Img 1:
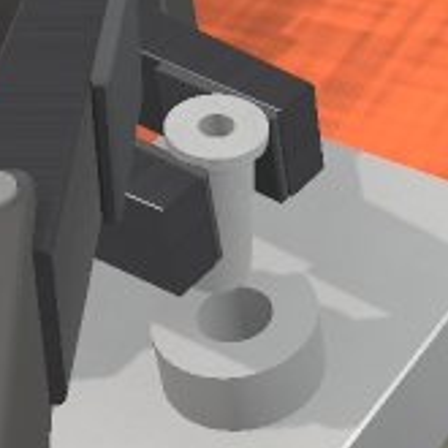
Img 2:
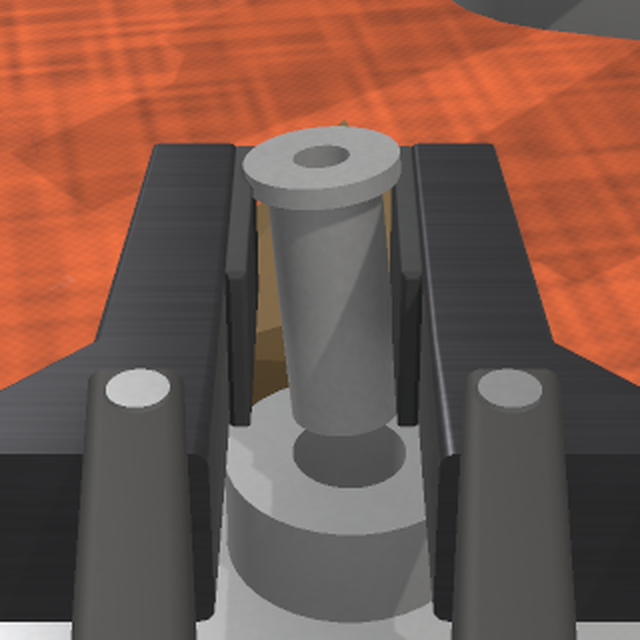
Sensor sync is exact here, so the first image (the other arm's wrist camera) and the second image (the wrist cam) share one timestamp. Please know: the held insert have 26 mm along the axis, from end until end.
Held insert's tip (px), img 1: [215, 267]
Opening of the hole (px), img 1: [234, 314]
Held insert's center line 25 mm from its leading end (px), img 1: [216, 133]
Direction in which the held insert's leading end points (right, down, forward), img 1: [-0.04, 0.81, 0.58]
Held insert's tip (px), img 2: [346, 407]
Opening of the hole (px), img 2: [349, 451]
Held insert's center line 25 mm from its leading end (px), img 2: [322, 169]
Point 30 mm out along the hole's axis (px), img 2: [351, 191]
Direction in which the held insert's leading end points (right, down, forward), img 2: [0.09, 0.90, 0.43]
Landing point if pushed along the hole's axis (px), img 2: [345, 469]
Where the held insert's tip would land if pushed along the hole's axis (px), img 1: [222, 305]
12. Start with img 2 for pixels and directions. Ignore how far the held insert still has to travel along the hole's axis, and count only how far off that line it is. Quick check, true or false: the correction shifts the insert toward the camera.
False
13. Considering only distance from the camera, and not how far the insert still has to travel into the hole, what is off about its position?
It is too close to the camera
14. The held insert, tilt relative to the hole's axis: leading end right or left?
Right
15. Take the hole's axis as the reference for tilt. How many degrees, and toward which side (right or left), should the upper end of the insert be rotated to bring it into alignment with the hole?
5.3° to the right
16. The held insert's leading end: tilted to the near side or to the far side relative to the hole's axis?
Near side
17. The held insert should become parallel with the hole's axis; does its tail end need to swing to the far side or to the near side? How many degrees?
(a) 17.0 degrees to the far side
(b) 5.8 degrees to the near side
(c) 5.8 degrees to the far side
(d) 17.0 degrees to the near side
b
